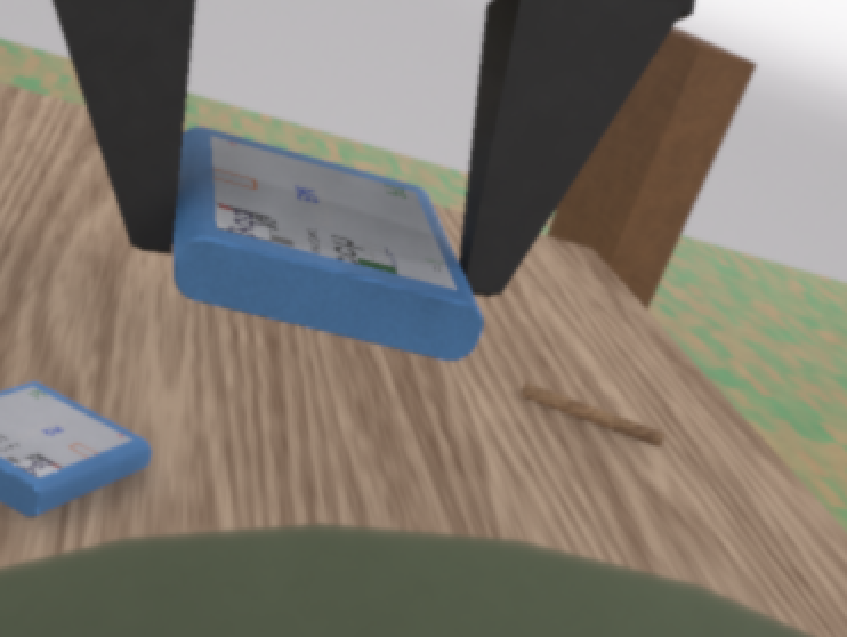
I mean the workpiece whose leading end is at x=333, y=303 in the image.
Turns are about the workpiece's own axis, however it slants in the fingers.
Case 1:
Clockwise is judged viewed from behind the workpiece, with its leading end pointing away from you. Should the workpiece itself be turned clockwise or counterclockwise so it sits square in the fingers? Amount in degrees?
Clockwise, 7 deg
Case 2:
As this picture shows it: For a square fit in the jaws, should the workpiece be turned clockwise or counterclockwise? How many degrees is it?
Counterclockwise, 7 deg
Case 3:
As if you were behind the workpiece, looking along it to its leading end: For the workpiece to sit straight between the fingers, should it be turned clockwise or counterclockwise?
Clockwise
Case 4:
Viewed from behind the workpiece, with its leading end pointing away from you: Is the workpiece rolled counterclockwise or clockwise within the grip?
Counterclockwise
